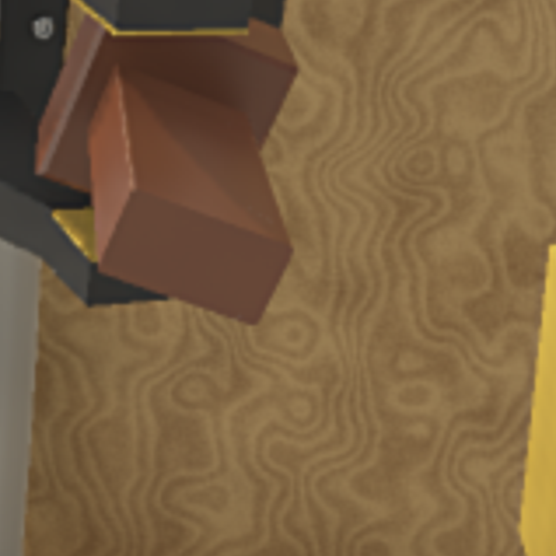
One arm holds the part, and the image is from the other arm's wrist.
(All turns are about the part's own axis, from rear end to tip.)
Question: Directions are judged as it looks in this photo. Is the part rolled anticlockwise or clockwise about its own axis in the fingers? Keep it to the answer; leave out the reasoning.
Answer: Clockwise

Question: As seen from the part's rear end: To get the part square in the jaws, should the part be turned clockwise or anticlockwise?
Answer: Clockwise

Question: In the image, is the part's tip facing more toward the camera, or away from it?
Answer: Toward
